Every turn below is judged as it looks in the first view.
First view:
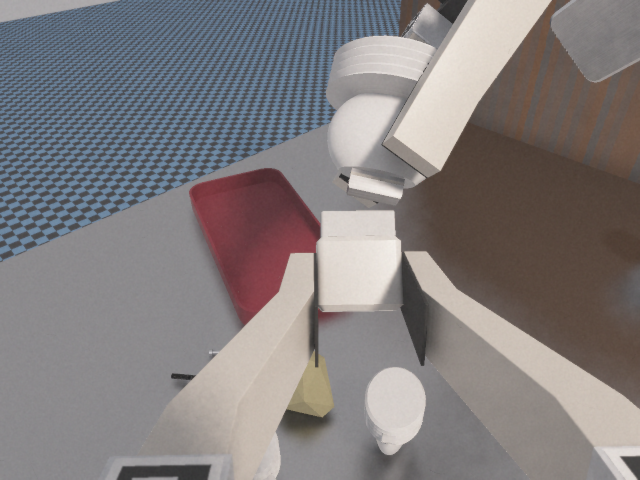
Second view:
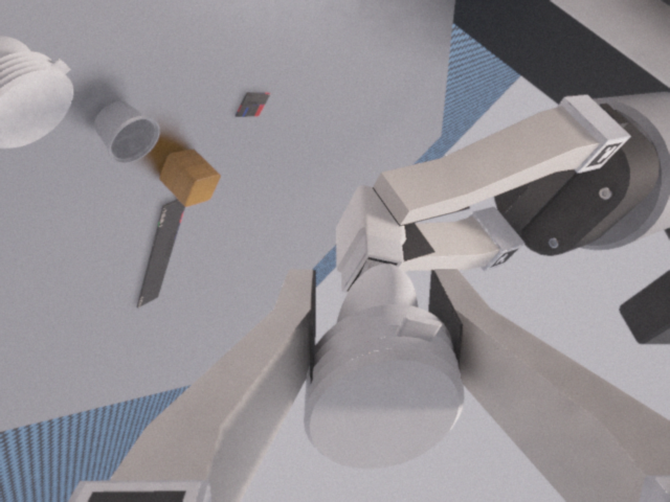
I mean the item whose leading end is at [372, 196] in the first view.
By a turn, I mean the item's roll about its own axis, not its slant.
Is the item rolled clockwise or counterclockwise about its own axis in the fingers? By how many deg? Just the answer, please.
Counterclockwise, 17.0°
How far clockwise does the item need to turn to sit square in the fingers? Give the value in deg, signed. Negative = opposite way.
17.0
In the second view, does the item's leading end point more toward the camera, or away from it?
Away
